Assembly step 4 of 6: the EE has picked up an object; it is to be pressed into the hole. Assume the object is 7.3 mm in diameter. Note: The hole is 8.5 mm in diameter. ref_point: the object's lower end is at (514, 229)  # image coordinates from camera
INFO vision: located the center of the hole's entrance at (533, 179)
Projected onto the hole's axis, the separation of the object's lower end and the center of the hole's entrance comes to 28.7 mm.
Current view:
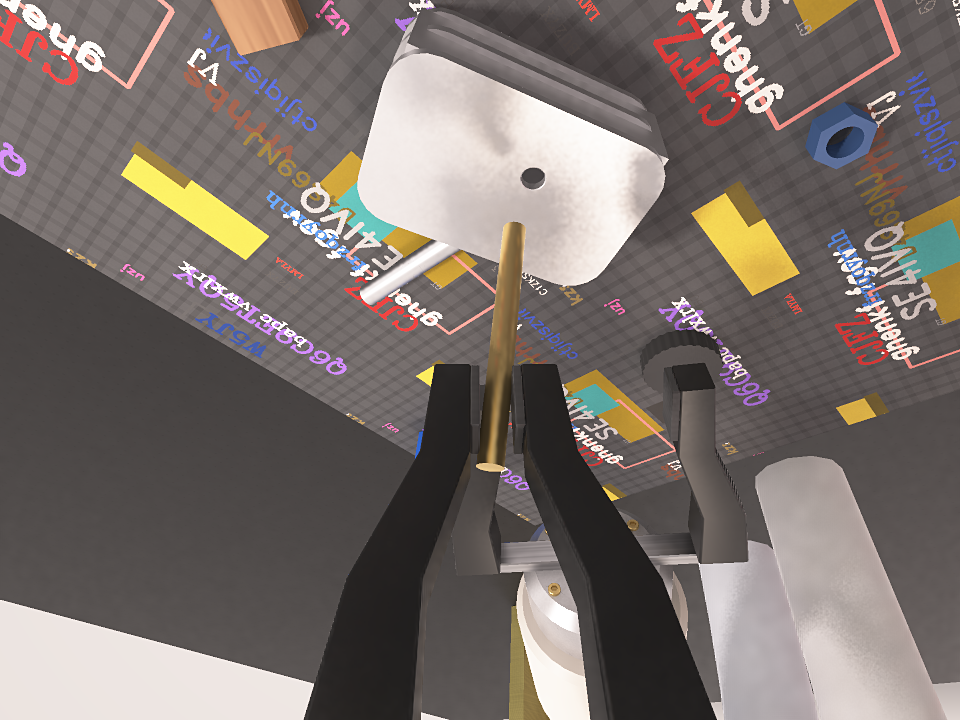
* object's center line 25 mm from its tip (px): (507, 294)
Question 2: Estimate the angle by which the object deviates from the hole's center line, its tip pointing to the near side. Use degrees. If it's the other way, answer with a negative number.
14
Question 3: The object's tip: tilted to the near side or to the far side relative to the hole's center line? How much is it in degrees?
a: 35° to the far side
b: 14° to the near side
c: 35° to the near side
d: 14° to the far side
b
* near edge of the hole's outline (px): (533, 168)
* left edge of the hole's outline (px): (521, 179)
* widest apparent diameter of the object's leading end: 23 px
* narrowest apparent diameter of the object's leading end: 15 px
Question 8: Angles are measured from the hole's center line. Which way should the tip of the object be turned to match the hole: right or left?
Left
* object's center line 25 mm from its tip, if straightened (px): (512, 280)
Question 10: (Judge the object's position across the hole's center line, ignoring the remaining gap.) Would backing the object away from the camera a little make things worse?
Yes
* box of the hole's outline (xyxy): [521, 168, 545, 189]
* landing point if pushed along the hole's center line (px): (516, 181)
